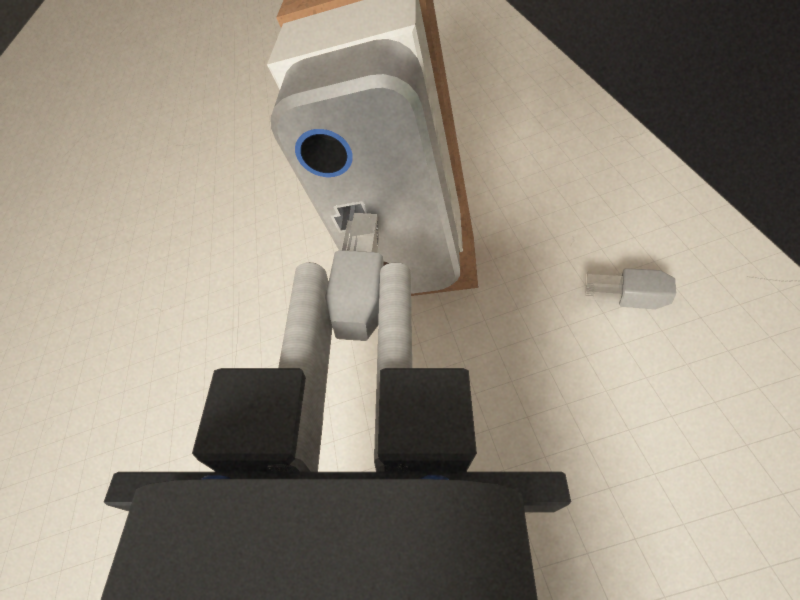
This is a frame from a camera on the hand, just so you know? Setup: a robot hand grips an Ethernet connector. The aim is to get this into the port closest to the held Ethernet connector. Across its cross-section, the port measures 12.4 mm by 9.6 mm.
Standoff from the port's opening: 0.14 cm
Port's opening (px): [355, 220]
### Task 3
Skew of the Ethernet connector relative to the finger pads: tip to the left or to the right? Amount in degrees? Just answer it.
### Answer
Right, 4 deg
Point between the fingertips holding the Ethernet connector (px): [356, 287]
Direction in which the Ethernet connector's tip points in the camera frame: [0.08, -0.83, 0.55]
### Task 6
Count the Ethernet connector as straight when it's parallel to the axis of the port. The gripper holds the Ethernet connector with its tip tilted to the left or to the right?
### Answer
The tip is tilted to the right.
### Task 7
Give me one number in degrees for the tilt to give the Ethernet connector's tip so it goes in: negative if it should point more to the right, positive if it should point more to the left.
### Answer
+3°
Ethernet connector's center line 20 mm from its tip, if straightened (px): [361, 281]
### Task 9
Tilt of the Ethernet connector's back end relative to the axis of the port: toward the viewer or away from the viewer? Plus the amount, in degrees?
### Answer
Away, 1 deg
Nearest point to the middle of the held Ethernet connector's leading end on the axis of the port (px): [355, 224]
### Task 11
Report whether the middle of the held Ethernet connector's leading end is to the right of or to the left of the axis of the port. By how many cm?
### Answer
Right, 0.35 cm
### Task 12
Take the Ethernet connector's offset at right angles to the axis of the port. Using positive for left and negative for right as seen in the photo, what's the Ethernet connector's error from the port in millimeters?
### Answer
-3.5 mm
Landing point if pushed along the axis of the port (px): [367, 223]
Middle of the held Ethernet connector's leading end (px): [367, 226]
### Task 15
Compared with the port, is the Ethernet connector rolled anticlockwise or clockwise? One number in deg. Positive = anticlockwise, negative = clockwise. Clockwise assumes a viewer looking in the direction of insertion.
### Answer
-15
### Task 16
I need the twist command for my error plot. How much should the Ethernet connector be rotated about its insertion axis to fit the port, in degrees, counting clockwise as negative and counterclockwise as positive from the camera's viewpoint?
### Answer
15°
